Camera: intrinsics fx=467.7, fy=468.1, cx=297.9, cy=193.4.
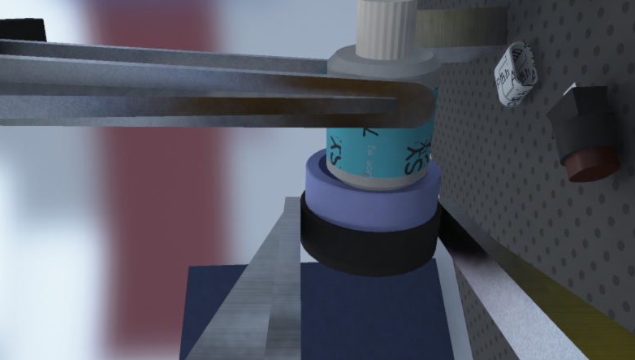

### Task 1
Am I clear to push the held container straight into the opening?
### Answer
Not yet. Tilt the held container's rear end 4° away from the viewer, pivoting on its leading end. Move the held container 6 mm away from the viewer. Then push it straight in.
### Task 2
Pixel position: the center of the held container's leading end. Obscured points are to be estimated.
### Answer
(376, 170)
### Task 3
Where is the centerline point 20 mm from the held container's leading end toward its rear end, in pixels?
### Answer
(380, 97)
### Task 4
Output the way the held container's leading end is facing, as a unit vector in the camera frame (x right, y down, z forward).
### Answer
[0.02, 0.87, 0.50]
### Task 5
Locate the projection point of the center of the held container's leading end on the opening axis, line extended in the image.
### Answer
(372, 161)
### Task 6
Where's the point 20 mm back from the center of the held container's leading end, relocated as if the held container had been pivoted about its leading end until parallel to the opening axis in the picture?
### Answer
(382, 95)
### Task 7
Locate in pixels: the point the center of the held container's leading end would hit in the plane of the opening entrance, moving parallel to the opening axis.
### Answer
(375, 173)
